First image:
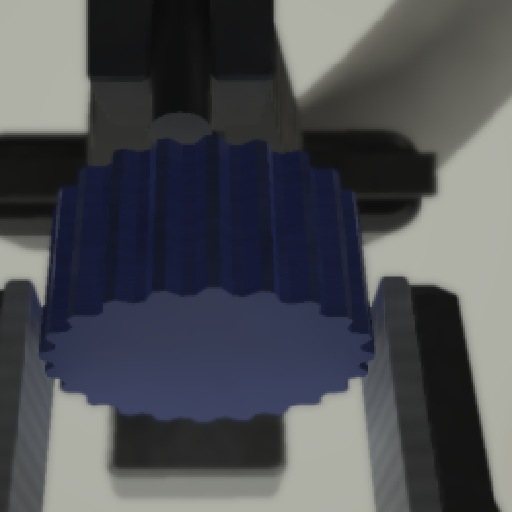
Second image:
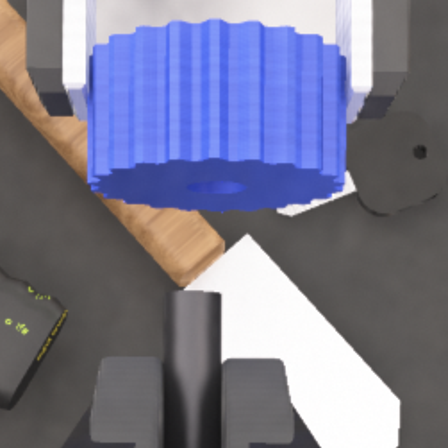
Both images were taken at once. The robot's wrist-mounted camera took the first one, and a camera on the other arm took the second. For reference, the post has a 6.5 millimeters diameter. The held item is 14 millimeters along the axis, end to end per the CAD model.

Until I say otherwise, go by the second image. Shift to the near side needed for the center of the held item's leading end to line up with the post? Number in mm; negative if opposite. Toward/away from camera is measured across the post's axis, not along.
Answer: +1.2

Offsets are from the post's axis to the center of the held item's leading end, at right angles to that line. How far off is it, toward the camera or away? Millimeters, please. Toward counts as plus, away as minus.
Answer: -1.2 mm

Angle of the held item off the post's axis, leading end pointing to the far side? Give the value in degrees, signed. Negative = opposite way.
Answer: 0
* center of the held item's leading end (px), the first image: (206, 226)
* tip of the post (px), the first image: (180, 132)
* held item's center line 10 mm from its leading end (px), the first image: (207, 323)
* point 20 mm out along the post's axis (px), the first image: (179, 310)
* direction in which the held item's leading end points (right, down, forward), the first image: [-0.02, -0.84, 0.55]
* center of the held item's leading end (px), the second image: (216, 187)
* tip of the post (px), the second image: (193, 293)
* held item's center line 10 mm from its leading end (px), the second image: (216, 97)
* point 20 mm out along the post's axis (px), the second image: (194, 112)
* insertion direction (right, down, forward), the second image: [-0.01, 1.00, -0.01]
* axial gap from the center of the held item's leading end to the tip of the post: 11.9 mm
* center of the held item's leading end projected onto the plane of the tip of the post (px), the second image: (216, 295)
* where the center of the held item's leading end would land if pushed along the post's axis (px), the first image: (205, 124)

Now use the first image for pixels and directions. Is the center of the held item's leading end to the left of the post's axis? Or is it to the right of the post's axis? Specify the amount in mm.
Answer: right, 2.5 mm
